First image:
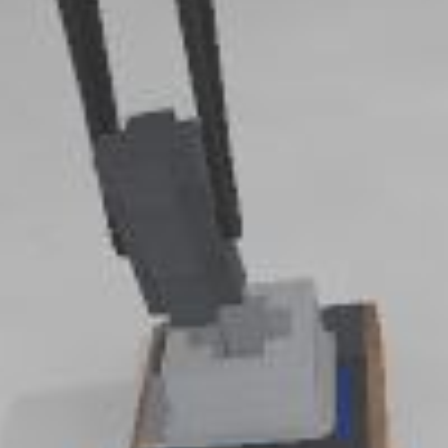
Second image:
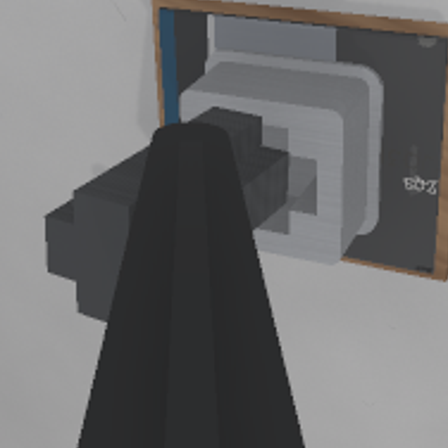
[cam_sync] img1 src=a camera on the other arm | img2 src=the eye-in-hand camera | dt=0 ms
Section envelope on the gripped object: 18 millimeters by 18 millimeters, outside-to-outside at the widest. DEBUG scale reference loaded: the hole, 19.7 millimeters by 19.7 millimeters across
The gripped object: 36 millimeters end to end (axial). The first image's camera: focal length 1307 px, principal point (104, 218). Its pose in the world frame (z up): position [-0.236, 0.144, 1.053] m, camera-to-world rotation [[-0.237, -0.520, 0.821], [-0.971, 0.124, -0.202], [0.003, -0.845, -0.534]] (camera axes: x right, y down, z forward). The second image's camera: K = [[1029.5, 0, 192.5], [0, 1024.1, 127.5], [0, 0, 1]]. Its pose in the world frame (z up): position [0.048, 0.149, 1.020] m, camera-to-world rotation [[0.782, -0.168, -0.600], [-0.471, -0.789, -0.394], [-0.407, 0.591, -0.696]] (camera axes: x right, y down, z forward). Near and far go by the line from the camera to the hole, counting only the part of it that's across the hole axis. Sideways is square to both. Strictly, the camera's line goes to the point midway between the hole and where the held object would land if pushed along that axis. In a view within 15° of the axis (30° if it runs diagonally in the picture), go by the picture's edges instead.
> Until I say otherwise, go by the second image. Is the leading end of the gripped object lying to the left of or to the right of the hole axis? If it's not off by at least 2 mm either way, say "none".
left

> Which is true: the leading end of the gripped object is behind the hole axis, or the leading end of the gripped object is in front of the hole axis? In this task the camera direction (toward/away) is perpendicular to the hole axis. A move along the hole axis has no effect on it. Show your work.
The second image: tip at (236, 164), hole at (259, 178)
The first image: tip at (198, 295), hole at (239, 326)
Let g be the gap along the axis, d the offset away from the second image's camera, and s the offset to the right in the second image
s ≈ -4.2 mm
In the second image it looks 0.8 mm out along the axis: 0.57 g + 0.82 d + 0.02 s = 0.8
In the first image it looks 7.3 mm out along the axis: 0.82 g - 0.43 d + 0.38 s = 7.3
Solving: g = 8.4 mm, d = -4.7 mm
Answer: in front

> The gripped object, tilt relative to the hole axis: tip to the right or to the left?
right
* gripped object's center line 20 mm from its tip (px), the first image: (169, 212)
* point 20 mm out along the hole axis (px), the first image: (220, 239)
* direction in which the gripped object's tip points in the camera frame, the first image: [0.30, 0.78, 0.55]
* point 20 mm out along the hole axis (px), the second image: (209, 235)
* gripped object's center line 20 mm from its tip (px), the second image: (168, 213)
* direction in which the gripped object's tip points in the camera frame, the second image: [0.51, -0.32, 0.80]
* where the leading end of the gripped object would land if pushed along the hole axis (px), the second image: (256, 143)
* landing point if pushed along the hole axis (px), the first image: (206, 331)

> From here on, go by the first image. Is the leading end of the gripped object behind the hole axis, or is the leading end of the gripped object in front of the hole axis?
behind
